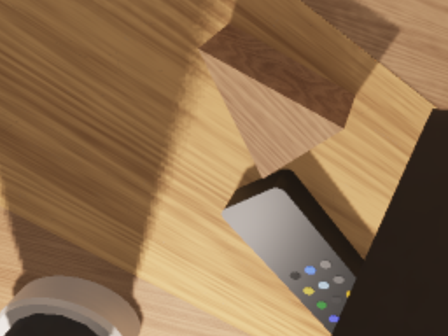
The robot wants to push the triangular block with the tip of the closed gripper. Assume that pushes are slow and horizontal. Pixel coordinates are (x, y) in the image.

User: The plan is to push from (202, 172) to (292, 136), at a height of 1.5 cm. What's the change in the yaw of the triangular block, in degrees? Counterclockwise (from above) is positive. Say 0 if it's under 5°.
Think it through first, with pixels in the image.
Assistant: In the image, it goes mostly right.
The center of mass is at (280, 104).
The push's line passes below the center of mass.
Pushing right, below the center of mass, turns it counterclockwise.
Answer: 34
